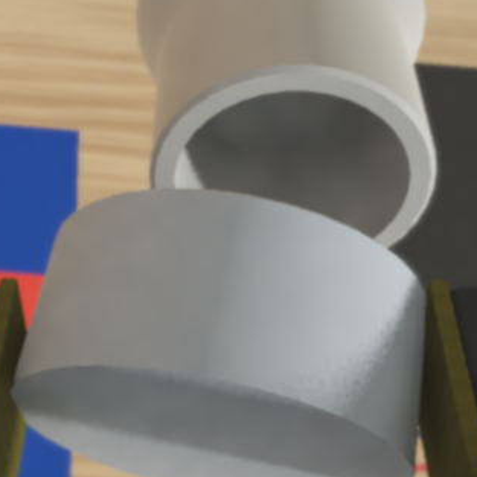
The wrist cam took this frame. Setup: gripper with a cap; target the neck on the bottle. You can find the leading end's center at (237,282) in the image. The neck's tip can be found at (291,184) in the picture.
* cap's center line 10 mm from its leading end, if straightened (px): (238,372)
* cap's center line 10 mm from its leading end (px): (217,388)
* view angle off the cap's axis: 66°
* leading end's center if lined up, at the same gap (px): (298,272)
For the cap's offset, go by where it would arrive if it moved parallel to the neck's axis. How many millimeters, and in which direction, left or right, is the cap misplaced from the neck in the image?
5.6 mm, left
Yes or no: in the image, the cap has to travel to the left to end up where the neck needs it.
No
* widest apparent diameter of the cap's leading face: 375 px
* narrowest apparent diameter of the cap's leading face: 156 px
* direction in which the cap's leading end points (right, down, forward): [0.20, -0.82, 0.54]
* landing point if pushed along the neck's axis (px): (235,194)
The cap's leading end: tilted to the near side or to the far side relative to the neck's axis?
near side
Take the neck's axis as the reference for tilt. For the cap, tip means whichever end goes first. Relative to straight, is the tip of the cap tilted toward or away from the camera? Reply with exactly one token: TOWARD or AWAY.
TOWARD
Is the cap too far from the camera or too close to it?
Too far from the camera, by 1.1 mm.
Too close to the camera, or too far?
Too far.
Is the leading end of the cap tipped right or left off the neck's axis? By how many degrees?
11° right
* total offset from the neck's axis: 5.7 mm
